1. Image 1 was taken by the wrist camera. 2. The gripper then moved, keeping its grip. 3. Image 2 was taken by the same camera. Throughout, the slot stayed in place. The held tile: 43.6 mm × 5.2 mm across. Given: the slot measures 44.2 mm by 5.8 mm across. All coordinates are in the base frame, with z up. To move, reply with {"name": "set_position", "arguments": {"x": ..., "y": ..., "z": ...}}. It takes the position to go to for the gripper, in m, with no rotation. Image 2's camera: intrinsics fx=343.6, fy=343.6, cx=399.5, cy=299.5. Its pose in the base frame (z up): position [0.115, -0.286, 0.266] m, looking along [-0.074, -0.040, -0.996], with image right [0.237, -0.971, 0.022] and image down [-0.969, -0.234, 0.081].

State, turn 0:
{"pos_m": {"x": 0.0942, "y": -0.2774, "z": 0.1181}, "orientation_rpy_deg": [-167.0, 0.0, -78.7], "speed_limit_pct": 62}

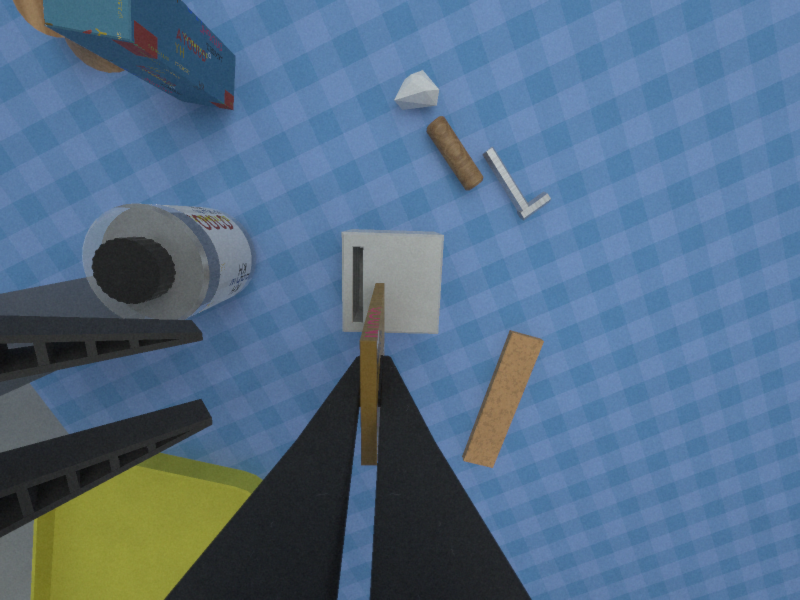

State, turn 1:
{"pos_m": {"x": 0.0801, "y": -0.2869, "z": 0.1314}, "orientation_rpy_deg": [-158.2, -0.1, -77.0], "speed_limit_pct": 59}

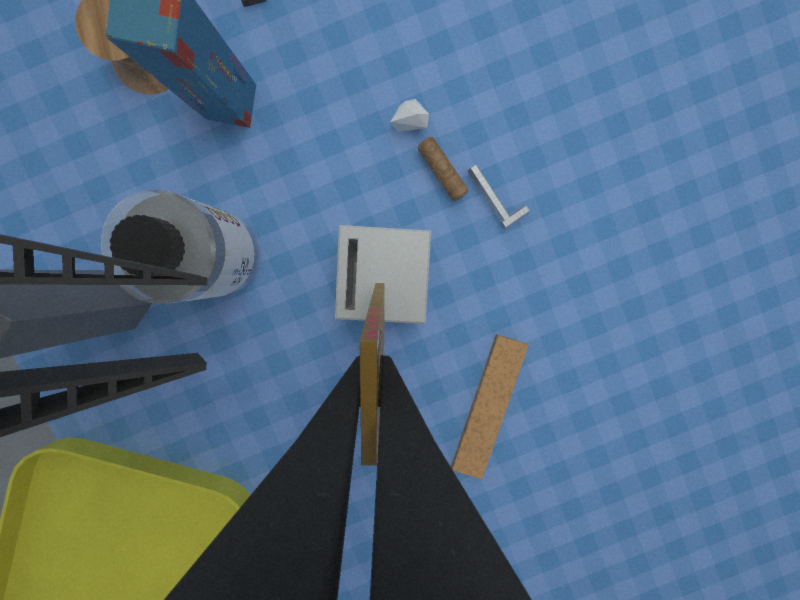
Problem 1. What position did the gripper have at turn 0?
{"x": 0.0942, "y": -0.2774, "z": 0.1181}
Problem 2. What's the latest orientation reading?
[-158.2, -0.1, -77.0]
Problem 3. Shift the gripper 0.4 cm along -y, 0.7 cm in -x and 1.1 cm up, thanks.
{"name": "set_position", "arguments": {"x": 0.0731, "y": -0.2909, "z": 0.1424}}
